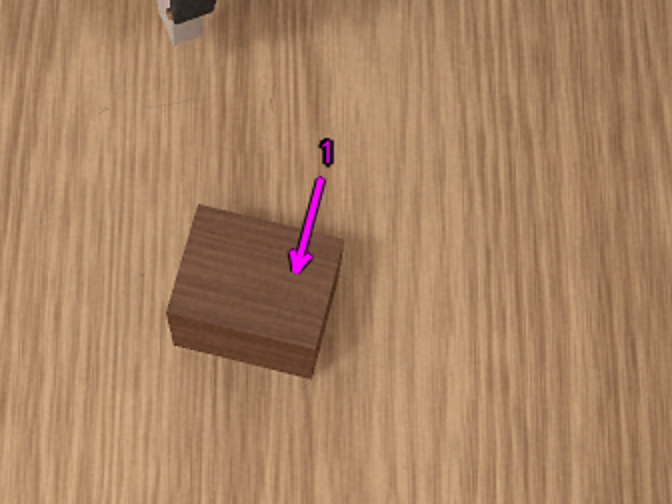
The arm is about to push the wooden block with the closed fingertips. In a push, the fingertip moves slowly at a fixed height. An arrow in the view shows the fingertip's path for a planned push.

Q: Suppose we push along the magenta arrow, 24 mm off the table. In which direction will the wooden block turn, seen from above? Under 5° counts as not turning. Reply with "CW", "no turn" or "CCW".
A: CW

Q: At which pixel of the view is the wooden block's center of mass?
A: (256, 293)

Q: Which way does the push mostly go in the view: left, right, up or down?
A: down
